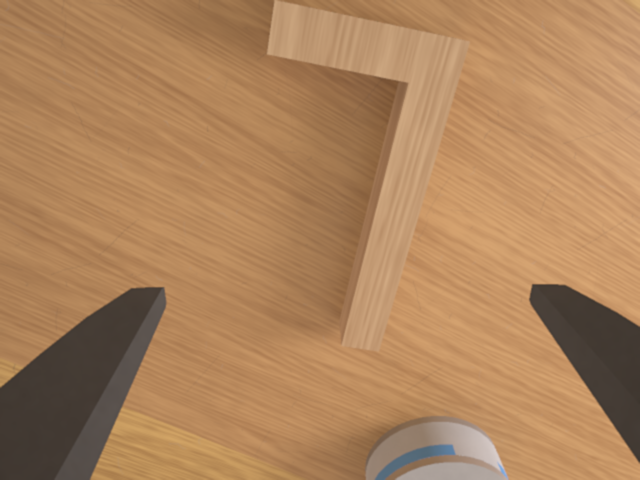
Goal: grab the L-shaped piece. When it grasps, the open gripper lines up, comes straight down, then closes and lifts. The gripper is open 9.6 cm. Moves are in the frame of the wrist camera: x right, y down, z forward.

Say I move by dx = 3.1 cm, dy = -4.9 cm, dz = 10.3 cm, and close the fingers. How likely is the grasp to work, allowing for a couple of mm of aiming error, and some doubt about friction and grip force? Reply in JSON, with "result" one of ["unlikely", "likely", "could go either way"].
{"result": "likely"}

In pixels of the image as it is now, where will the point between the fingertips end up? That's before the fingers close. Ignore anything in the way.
[403, 164]

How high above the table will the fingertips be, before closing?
0.9 cm

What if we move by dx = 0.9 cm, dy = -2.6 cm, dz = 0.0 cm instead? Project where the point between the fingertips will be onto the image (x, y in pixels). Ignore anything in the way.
[384, 194]

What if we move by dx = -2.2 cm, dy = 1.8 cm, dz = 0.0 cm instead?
[265, 363]
